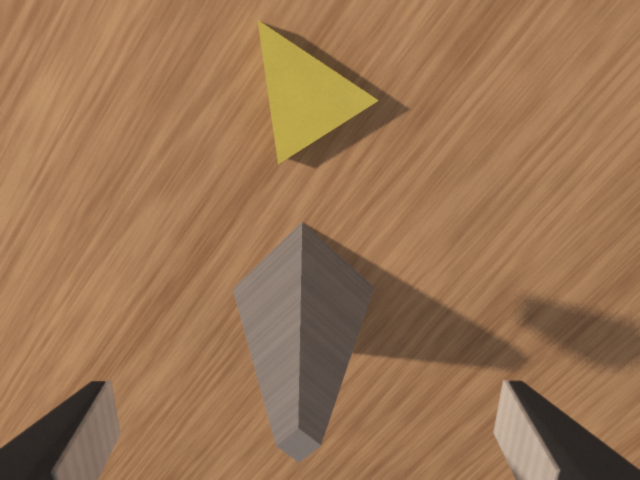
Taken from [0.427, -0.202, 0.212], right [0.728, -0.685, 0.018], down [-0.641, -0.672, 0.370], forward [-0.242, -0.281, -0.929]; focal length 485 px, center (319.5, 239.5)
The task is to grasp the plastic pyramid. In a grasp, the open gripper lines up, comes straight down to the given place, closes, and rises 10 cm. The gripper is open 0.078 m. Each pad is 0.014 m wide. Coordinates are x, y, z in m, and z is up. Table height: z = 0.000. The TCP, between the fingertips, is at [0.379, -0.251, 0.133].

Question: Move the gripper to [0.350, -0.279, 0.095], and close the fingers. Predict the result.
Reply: It's held firmly, and lifts cleanly.

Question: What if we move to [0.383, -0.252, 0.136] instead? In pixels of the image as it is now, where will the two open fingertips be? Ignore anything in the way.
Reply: [125, 407] and [521, 406]

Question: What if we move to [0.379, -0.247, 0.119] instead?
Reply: [124, 354] and [465, 354]
